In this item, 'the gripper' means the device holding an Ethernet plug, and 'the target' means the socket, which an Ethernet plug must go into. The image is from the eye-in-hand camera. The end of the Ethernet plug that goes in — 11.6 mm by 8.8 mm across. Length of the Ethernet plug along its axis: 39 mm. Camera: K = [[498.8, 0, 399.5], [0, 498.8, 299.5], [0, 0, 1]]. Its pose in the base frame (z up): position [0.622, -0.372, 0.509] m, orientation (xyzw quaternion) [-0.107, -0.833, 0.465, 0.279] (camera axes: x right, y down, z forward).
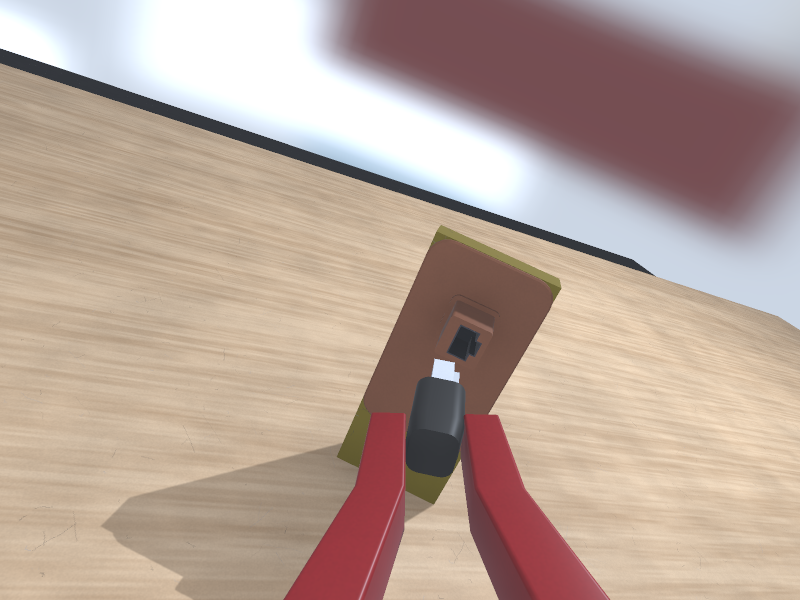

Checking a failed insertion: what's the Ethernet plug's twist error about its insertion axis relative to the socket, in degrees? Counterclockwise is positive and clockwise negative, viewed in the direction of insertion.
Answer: 13.2°
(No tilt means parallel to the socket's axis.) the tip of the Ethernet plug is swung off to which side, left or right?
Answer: left
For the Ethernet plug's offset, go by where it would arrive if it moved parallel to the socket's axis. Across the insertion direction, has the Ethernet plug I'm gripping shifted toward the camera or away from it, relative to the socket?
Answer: It has shifted away from the camera.
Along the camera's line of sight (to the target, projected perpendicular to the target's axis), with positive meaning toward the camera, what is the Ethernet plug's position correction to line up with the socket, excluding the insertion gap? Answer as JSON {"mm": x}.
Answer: {"mm": 1.0}
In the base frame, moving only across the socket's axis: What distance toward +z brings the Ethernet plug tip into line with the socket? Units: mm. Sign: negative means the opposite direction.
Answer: 1.8
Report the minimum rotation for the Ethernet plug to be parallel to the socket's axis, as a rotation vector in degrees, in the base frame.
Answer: [0, 0, -5]
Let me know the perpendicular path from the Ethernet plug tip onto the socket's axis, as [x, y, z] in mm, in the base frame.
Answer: [-3.0, 2.7, 1.8]
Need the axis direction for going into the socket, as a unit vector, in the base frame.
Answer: [-0.67, -0.75, 0.00]
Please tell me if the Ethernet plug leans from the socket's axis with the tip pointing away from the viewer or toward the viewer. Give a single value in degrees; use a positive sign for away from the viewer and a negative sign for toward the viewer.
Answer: -0.7
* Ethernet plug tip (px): [441, 375]
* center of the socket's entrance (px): [463, 343]
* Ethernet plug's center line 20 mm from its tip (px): [437, 411]
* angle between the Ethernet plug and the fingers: 8.0 degrees
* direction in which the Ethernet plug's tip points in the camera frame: [0.14, -0.38, 0.91]
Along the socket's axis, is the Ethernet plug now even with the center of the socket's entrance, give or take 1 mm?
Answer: no
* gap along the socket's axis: 25.1 mm
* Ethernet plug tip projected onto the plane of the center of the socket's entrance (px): [451, 342]
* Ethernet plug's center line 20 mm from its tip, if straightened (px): [431, 408]
